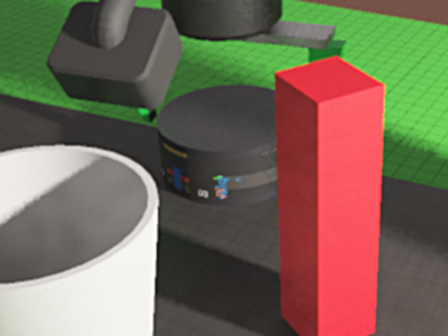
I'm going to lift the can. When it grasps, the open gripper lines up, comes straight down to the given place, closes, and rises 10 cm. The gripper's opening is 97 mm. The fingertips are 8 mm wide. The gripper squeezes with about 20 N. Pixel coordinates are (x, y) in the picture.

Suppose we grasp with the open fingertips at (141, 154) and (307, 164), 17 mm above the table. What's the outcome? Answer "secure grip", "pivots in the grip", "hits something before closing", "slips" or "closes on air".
secure grip
